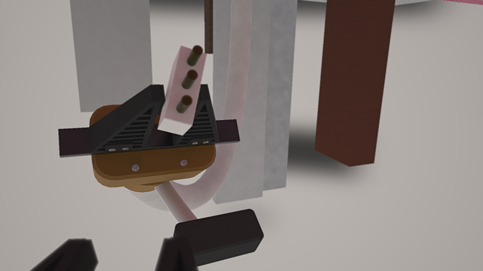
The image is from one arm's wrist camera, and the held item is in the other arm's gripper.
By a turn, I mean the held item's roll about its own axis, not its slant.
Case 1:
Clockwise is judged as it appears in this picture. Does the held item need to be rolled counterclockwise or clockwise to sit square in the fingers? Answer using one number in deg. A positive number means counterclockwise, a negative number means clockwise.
+18
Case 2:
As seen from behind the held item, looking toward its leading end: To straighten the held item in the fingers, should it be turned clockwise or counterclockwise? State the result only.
clockwise
